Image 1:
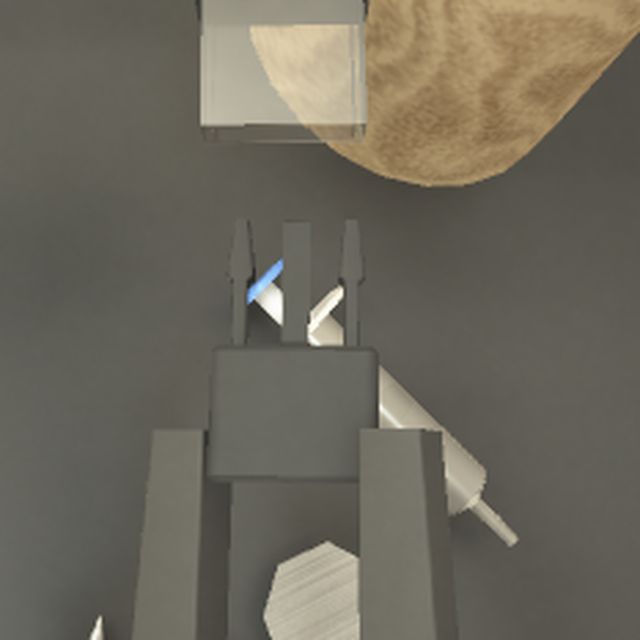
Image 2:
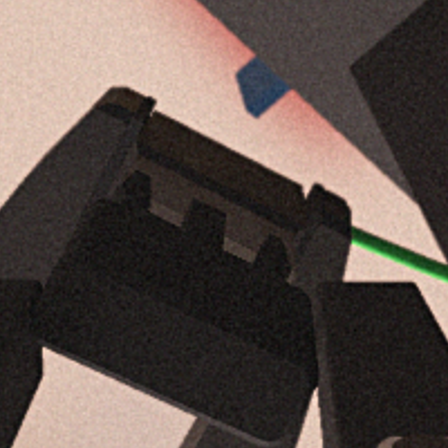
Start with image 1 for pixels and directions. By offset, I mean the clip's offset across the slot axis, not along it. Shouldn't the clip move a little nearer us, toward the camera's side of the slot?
Yes

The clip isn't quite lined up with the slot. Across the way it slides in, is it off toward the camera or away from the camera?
away

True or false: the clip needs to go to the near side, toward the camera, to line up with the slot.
True

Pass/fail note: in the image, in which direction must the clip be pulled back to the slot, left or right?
Left

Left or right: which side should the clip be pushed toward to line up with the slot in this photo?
left

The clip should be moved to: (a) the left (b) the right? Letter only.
a
